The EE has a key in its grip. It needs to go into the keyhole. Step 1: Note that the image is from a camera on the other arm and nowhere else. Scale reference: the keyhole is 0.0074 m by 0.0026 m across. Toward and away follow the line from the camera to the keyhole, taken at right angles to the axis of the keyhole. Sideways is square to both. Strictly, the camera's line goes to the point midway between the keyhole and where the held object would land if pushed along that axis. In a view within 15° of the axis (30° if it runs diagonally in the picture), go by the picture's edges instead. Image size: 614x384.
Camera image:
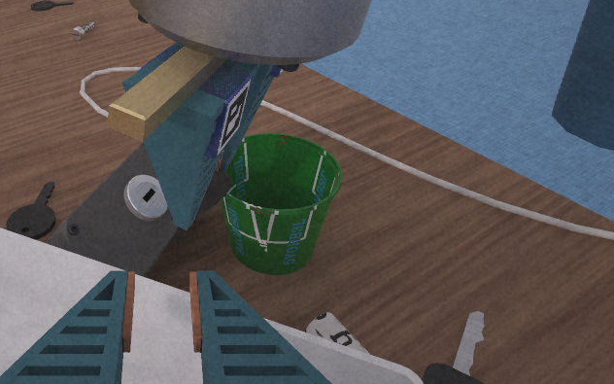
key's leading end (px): [179, 240]
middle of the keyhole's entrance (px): [149, 195]
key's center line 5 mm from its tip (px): [182, 234]
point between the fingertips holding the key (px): [198, 204]
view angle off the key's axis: 30 degrees
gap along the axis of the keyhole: 9.7 mm
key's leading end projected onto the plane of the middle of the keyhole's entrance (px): [167, 249]
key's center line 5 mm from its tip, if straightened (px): [186, 234]
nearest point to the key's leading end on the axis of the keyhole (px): [160, 184]

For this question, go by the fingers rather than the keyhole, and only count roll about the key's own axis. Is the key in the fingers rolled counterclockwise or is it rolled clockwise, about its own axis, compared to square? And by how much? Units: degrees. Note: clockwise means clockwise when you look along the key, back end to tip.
clockwise, 28 degrees

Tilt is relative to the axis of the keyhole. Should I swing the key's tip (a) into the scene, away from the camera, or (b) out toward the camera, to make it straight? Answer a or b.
b

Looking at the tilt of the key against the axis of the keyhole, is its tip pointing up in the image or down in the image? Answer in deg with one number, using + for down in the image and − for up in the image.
14

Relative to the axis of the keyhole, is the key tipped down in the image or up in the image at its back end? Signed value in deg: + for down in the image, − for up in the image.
-14

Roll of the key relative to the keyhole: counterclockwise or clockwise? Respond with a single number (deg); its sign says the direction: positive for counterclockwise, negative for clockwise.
-26

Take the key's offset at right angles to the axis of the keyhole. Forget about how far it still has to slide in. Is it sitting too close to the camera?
Yes
